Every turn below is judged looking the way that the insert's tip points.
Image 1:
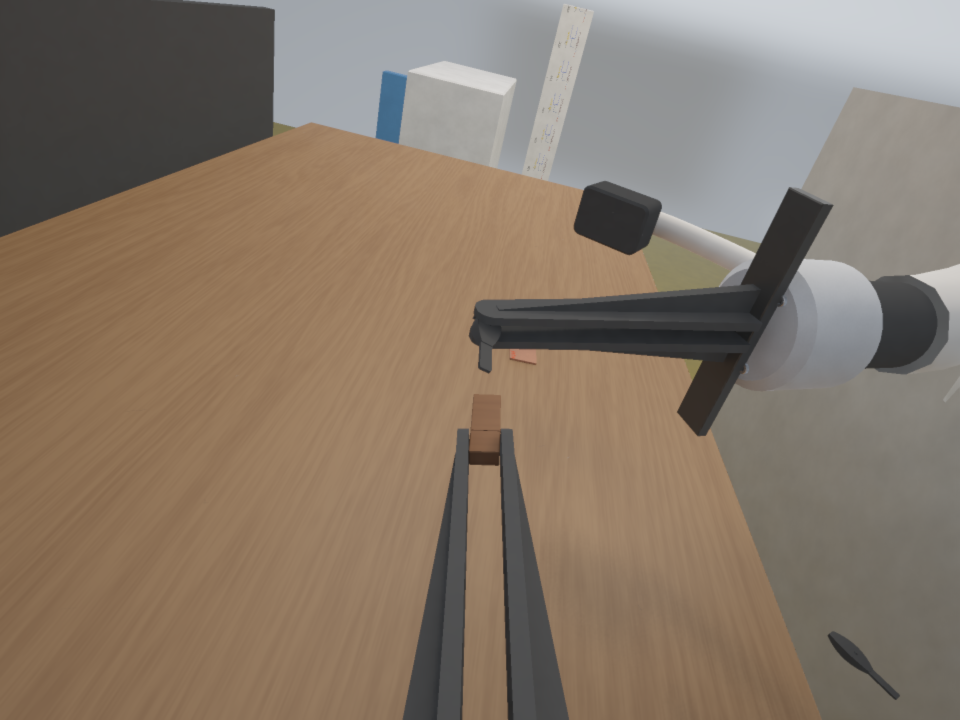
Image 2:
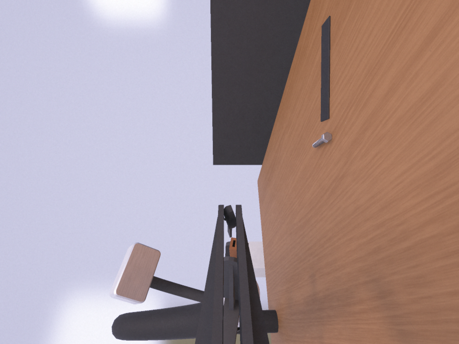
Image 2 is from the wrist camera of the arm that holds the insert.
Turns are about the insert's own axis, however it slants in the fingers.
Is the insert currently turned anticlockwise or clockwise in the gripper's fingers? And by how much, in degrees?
anticlockwise, 18°
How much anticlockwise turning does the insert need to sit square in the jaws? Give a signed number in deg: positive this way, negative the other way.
-18
